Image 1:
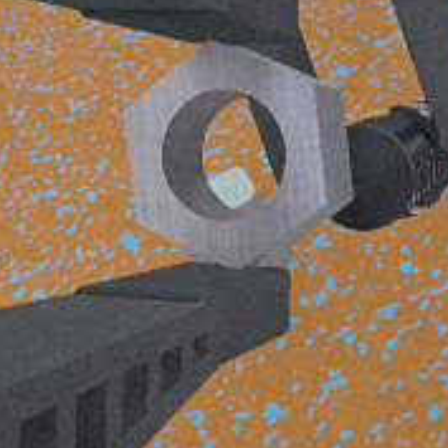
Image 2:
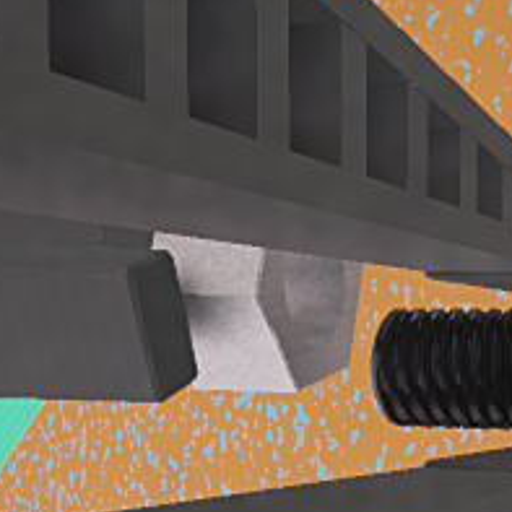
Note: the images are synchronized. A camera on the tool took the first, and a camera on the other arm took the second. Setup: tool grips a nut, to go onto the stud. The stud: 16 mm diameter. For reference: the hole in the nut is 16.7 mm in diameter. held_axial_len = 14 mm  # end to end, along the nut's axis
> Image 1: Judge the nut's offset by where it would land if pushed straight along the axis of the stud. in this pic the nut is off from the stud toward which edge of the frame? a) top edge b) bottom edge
a
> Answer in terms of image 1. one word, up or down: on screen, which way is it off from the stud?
up
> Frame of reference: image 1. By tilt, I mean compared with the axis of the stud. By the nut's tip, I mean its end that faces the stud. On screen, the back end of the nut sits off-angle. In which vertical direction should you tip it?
Down
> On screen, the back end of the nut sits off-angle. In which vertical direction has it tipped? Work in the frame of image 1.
Up
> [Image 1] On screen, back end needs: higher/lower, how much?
Lower, 5°
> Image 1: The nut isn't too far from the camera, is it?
Yes, it is.
